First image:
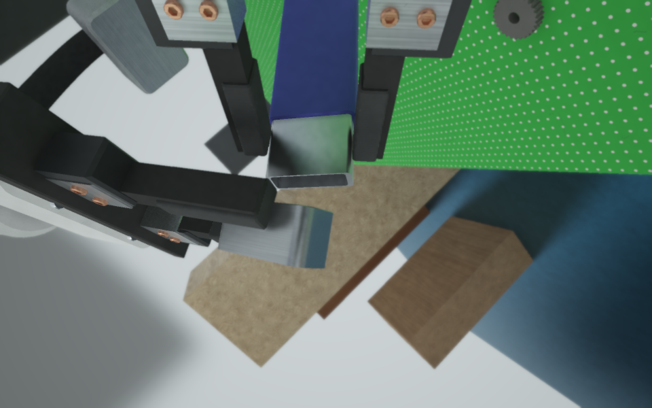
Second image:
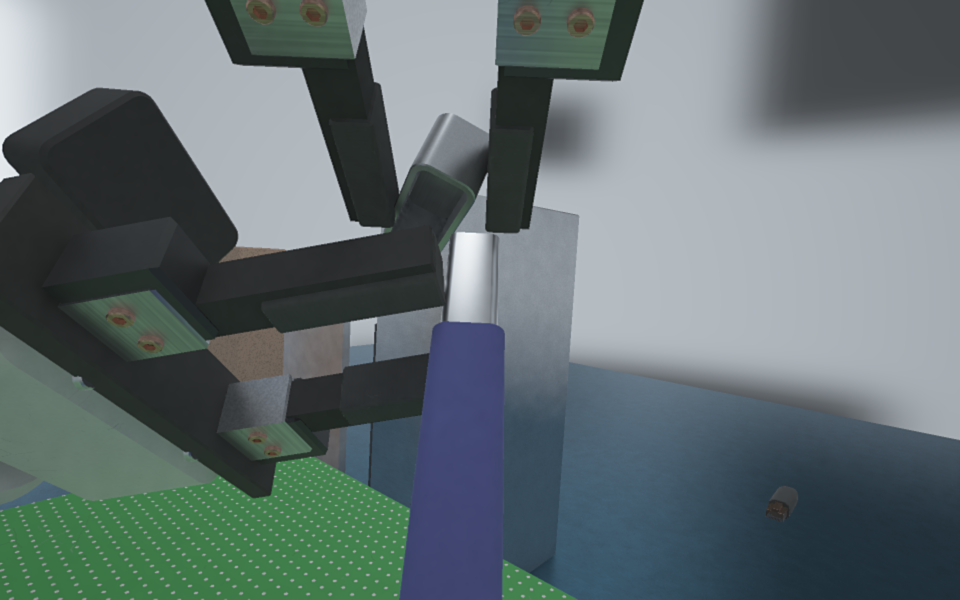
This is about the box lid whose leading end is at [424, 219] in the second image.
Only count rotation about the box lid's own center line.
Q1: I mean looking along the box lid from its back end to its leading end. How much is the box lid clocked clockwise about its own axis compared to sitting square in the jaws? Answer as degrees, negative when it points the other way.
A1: -21
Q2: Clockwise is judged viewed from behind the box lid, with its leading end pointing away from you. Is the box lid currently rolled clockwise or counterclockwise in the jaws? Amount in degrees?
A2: counterclockwise, 21°
